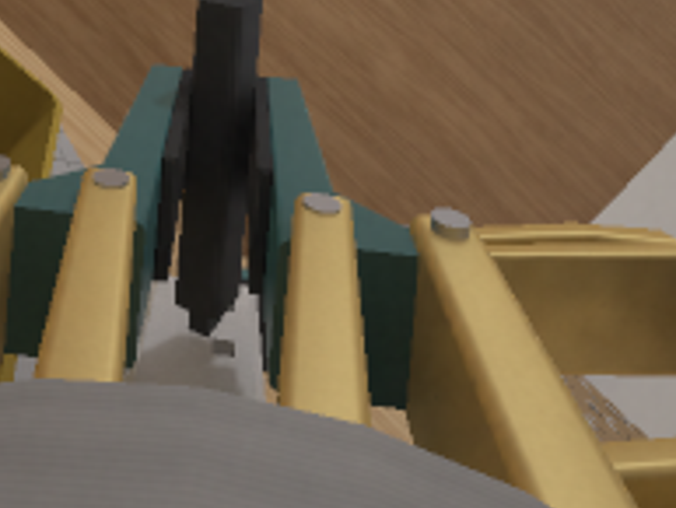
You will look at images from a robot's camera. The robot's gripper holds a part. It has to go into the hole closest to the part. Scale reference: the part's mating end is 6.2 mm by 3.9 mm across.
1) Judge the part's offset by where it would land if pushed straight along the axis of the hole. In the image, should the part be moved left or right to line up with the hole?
Right
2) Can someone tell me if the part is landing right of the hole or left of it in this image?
It's landing left of it.
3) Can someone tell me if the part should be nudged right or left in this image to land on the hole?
It should be nudged right.
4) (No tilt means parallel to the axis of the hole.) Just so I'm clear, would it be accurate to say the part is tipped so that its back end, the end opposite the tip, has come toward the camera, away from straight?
Yes
